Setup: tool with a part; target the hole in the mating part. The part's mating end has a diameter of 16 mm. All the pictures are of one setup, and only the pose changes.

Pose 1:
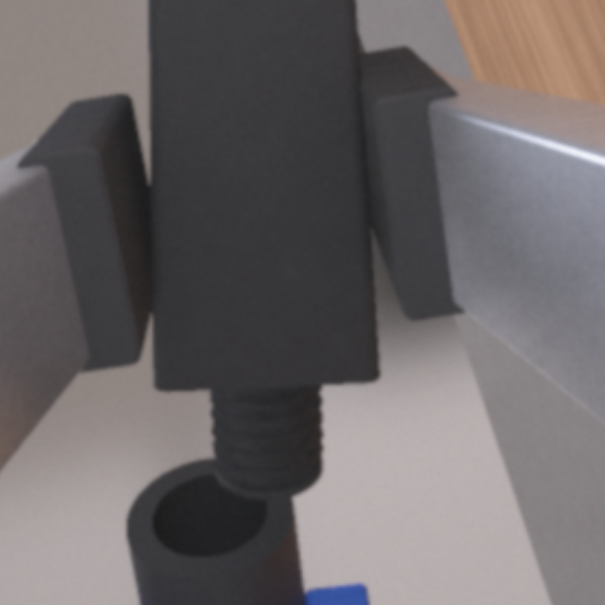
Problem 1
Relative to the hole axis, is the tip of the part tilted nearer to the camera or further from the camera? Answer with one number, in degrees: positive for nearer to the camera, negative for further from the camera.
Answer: 7
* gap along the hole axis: 6.1 mm

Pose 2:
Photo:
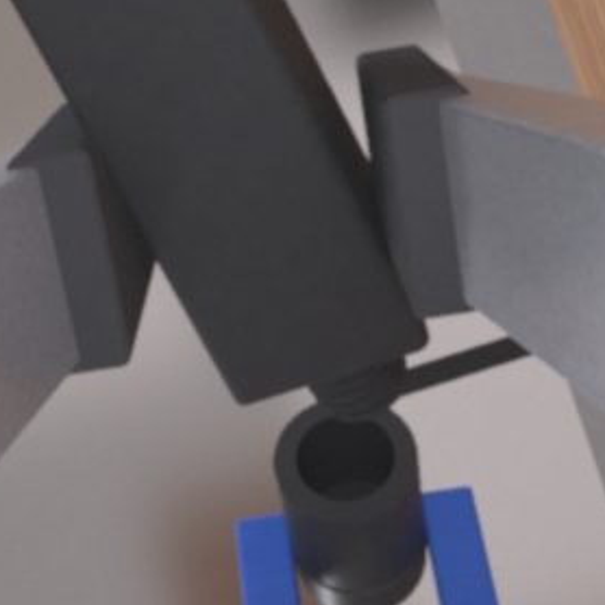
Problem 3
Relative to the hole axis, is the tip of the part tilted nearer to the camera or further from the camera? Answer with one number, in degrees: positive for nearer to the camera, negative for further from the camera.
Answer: -1
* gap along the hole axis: 17.7 mm
